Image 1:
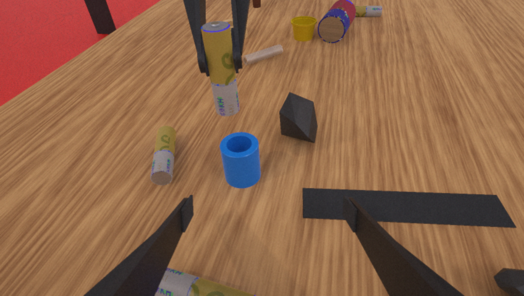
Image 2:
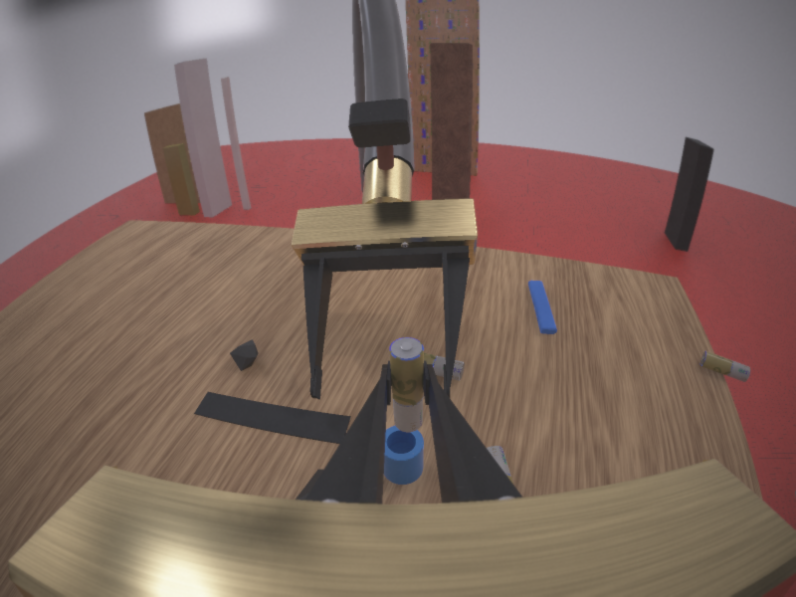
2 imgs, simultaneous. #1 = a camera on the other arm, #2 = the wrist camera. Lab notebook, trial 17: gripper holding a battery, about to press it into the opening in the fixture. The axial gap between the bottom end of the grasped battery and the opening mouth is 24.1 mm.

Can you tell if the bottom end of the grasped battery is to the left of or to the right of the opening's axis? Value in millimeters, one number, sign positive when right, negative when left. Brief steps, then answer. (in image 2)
Leading end at [408, 421], opening at [401, 441]
Gap along the axis ≈ 24.1 mm
Pushed straight in, it lands at [409, 447]
Its miss has a component of 7.7 px right
Scale that way ≈ 1.82 px/mm
Offset = 7.7 / 1.82 = 4.2 mm
Answer: 4.2
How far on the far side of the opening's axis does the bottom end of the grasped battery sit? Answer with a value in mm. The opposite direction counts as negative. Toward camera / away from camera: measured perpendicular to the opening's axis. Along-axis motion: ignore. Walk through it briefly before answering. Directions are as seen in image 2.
Image 2: leading end at [408, 421], opening at [401, 441]
Image 1: leading end at [227, 109], opening at [239, 143]
Let g be the gap along the axis, d the offset away from image 2's camera, and s the offset to the right in image 2
s ≈ 4.2 mm
In image 2 it looks 10.2 mm out along the axis: 0.56 g + 0.83 d - 0.01 s = 10.2
In image 1 it looks 21.0 mm out along the axis: 0.76 g - 0.65 d + 0.03 s = 21.0
Solving: g = 24.1 mm, d = -3.9 mm
Answer: -3.9
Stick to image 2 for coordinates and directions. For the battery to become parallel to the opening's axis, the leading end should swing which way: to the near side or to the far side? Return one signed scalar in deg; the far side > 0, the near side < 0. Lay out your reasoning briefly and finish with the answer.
If it were straight, the battery would be seen about 37° from end-on
It's seen about 37° from end-on
Its back end leans 37 - 37 = 0°
Answer: 0
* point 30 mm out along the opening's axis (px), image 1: [234, 104]
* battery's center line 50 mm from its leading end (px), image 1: [215, 25]
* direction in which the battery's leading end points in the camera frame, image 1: [0.05, 0.75, 0.66]
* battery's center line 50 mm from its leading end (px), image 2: [406, 347]
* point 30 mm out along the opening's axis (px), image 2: [399, 408]
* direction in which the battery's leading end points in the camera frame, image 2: [0.03, 0.82, 0.57]
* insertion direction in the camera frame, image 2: [0.04, 0.82, 0.57]
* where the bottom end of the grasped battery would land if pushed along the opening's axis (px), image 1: [232, 140]
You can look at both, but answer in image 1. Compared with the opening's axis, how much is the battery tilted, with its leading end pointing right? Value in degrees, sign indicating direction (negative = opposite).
0
